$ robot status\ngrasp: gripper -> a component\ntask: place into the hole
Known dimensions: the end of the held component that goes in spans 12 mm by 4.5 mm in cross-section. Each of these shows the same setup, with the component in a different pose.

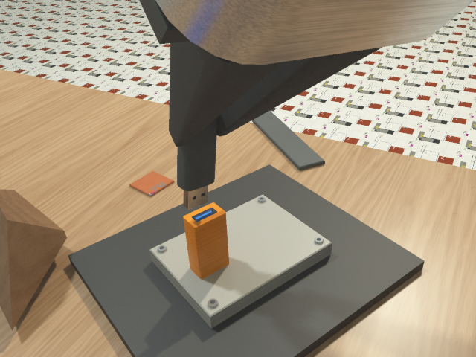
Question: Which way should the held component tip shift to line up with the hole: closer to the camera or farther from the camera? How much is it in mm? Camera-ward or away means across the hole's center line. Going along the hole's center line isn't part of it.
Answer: 1.2 mm farther

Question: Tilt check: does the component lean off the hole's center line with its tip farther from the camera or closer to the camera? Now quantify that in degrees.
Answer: 4 deg closer

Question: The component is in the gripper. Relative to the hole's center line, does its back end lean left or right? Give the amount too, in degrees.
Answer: 7 deg right

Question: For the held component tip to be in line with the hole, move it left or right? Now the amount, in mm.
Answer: 4.0 mm right

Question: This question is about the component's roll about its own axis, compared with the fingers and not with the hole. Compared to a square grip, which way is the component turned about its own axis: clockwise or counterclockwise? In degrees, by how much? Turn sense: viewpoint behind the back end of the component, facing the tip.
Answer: 3 deg counterclockwise
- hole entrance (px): (204, 214)
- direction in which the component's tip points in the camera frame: [-0.07, 0.87, 0.49]

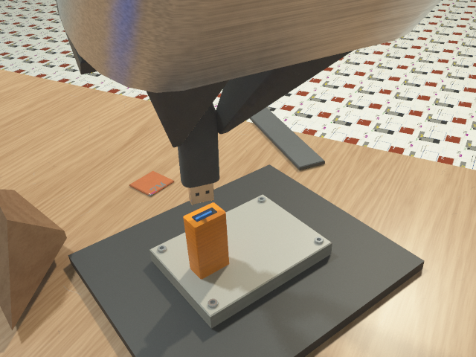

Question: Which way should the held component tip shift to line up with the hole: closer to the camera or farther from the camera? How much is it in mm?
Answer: 1.4 mm closer

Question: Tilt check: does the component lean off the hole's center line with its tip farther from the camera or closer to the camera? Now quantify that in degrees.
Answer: 0 deg

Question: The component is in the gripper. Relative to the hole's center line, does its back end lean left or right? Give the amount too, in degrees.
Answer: 2 deg right

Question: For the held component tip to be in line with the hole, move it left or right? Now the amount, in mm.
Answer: 0.7 mm right

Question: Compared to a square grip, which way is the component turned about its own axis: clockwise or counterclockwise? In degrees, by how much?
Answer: 7 deg clockwise
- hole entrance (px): (204, 214)
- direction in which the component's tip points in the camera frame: [0.01, 0.83, 0.55]

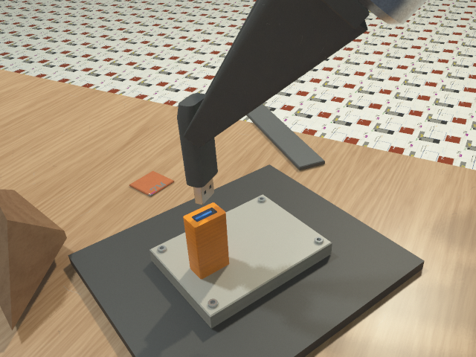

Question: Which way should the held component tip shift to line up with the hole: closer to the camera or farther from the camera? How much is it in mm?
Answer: 2.7 mm closer

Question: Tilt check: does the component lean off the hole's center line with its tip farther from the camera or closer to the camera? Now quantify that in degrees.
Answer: 2 deg closer

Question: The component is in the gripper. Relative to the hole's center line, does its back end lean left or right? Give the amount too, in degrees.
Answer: 1 deg left

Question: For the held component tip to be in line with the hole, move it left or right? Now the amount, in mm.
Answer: 1.0 mm left

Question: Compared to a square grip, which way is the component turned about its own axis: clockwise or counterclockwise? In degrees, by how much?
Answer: 19 deg clockwise
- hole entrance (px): (204, 214)
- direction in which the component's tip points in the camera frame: [0.06, 0.85, 0.53]

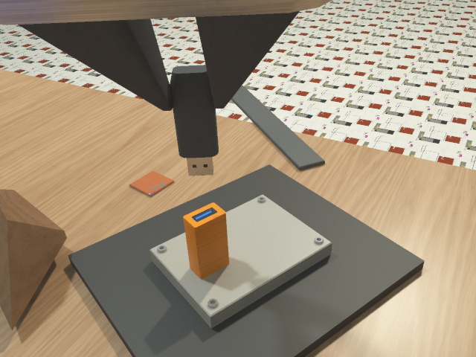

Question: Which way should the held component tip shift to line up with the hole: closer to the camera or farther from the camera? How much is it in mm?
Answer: 2.2 mm closer

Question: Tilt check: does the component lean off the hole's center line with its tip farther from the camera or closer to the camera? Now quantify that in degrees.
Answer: 2 deg farther

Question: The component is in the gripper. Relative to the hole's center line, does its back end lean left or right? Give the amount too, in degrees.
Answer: 0 deg

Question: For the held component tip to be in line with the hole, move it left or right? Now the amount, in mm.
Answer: 0.4 mm left

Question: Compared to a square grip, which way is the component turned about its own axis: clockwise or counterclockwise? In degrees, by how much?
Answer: 0 deg
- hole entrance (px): (204, 214)
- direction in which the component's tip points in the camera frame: [0.04, 0.81, 0.58]

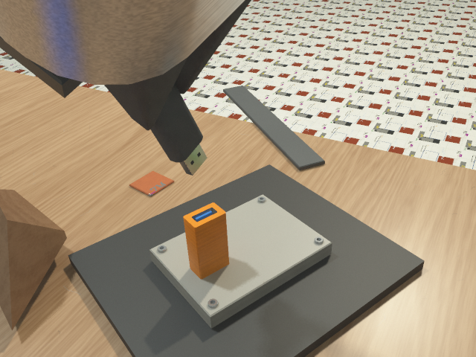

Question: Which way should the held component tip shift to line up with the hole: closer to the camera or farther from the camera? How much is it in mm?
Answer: 1.7 mm farther

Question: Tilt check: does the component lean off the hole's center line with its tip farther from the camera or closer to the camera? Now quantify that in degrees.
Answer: 10 deg farther

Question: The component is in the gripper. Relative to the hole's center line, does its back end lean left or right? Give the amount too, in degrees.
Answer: 19 deg left

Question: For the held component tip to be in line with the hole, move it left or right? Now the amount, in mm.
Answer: 1.3 mm right

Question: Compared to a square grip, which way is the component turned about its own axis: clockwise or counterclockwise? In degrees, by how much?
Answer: 2 deg counterclockwise
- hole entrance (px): (204, 214)
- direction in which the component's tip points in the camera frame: [0.33, 0.65, 0.68]

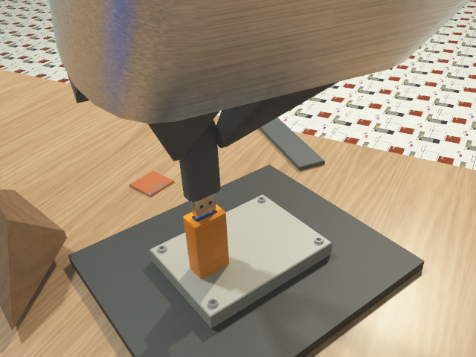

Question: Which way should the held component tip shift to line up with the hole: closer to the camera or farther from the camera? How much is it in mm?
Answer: 0.0 mm

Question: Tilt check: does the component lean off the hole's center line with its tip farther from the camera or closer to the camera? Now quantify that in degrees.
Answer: 0 deg

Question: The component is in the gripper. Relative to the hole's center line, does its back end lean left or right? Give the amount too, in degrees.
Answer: 0 deg

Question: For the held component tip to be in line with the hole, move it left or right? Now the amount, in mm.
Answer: 0.0 mm

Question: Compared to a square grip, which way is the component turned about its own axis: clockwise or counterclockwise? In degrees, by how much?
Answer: 11 deg counterclockwise
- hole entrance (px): (204, 214)
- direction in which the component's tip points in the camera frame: [0.04, 0.83, 0.55]

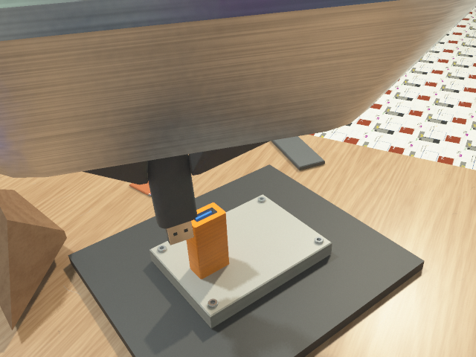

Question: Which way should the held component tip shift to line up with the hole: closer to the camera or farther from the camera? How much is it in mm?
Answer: 17.1 mm farther

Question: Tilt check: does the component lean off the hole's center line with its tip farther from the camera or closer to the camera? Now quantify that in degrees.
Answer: 2 deg closer

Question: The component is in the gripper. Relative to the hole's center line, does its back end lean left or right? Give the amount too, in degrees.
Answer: 2 deg left

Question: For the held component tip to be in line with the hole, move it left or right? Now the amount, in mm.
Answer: 13.1 mm right

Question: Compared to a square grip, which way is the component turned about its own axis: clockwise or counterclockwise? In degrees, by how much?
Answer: 9 deg counterclockwise
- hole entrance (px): (204, 214)
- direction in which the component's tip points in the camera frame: [0.08, 0.85, 0.53]

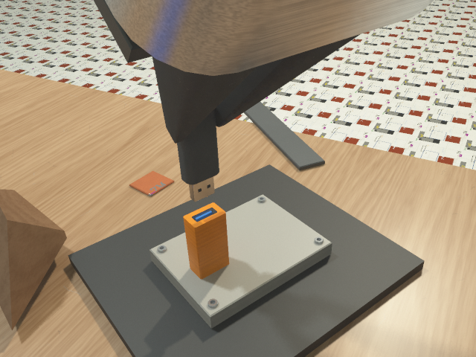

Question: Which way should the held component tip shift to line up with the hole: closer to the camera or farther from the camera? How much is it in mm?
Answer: 0.0 mm

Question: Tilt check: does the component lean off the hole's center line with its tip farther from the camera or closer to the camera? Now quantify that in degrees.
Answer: 0 deg

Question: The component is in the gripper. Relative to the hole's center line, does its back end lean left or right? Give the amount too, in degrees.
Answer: 0 deg

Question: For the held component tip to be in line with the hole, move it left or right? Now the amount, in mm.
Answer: 0.0 mm

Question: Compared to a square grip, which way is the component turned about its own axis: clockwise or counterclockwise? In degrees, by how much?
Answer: 0 deg
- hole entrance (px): (204, 214)
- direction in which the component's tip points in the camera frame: [0.04, 0.83, 0.55]
